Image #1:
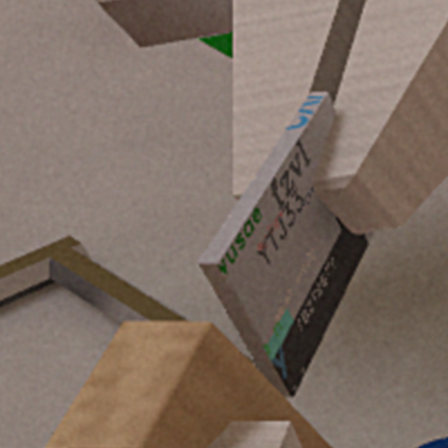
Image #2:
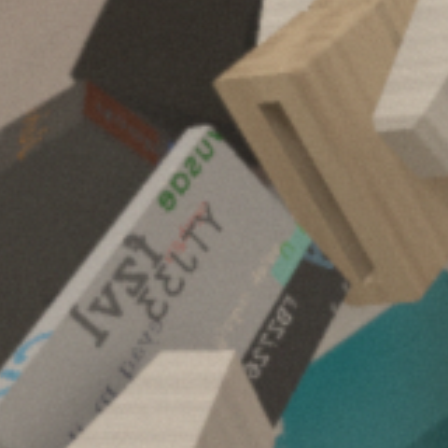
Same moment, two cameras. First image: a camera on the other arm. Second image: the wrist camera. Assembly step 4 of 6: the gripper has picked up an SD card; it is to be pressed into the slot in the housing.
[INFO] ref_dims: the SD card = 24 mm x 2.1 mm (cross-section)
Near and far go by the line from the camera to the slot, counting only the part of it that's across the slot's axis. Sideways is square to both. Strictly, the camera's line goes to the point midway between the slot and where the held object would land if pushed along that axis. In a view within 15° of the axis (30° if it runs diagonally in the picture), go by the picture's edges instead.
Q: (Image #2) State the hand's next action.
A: Swing the SD card's rear end 9.7° left, pivoting on its leading end. Twist it 2.4° clockwise, as seen from its rear end. Shift the SD card 2 mm right and 2 mm away from the camera. Then push it straight in.

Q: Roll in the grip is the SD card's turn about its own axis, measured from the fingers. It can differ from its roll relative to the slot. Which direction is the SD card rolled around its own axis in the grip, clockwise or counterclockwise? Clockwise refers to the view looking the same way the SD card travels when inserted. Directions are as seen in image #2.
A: Counterclockwise
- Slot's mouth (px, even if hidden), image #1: (239, 393)
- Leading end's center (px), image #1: (248, 335)
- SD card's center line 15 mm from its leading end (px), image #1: (299, 244)
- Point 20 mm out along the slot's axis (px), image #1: (310, 251)
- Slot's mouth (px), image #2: (322, 196)
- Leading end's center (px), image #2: (276, 210)
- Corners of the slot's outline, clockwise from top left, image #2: (256, 103), (279, 101), (383, 282), (362, 283)
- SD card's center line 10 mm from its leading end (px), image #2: (225, 289)
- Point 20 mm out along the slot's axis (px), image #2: (191, 335)
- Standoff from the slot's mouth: 6 mm
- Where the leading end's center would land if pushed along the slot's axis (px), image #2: (311, 174)
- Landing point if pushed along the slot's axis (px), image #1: (225, 380)

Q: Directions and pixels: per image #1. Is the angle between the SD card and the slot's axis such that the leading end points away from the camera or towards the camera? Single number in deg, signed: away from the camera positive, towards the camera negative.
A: -9.7

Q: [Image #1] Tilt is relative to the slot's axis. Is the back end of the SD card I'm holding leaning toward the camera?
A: No.
